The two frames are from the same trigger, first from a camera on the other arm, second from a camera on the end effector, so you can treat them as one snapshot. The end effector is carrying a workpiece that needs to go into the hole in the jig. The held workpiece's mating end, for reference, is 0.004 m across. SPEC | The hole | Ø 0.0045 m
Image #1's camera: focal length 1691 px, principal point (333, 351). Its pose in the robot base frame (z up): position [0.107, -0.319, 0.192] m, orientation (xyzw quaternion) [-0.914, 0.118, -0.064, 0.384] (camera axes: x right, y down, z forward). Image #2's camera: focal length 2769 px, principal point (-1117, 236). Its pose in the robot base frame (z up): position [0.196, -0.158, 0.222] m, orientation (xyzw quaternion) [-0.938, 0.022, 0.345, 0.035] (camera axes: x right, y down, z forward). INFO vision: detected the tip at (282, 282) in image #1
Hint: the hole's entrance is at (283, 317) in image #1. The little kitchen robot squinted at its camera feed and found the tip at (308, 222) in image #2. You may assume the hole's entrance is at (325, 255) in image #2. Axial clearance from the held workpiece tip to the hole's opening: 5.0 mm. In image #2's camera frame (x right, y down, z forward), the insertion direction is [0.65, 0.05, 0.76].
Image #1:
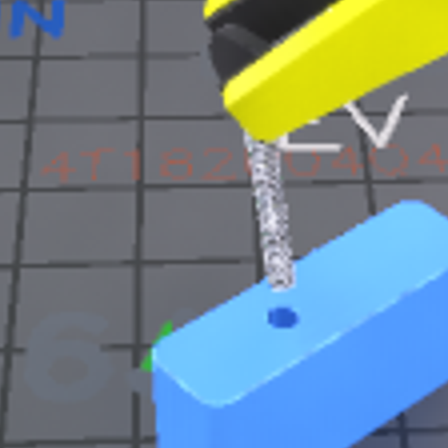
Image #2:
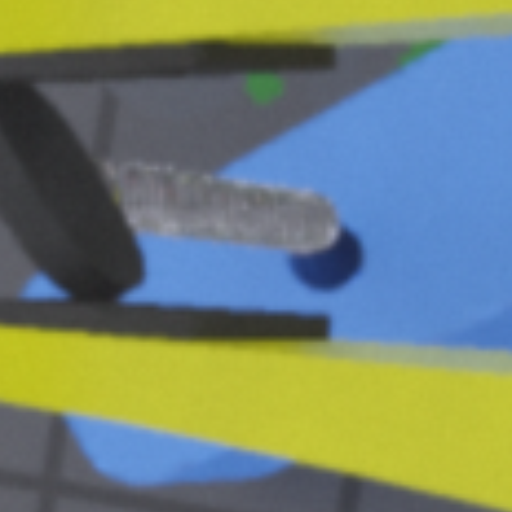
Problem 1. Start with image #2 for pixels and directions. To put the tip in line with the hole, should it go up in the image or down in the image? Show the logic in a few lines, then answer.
Tip at (308, 222), hole at (325, 255)
Gap along the axis ≈ 5.0 mm
Pushed straight in, it lands at (328, 226)
Its miss has a component of 29.3 px up in the image
Scale that way ≈ 15.36 px/mm
Offset = 29.3 / 15.36 = 1.9 mm
Final answer: down
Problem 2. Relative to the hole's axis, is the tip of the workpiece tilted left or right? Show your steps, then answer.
Tip at (308, 222)
30 mm back along its center line: (103, 194)
If it were straight, that would be at (168, 192)
The difference has a component of 66.3 px left
At about 19.08 px/mm, that's 66.3 / 19.08 = 3.5 mm
Its tail end leans asin(3.5 / 30) = 7° that way, so its tip points right
Final answer: right
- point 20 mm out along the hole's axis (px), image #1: (284, 209)
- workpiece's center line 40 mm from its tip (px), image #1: (247, 52)
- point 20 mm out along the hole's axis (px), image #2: (239, 240)
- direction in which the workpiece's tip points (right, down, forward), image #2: [0.73, 0.05, 0.68]
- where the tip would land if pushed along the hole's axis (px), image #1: (282, 308)
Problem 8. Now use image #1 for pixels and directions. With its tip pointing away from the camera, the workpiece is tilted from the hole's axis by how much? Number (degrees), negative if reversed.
+1
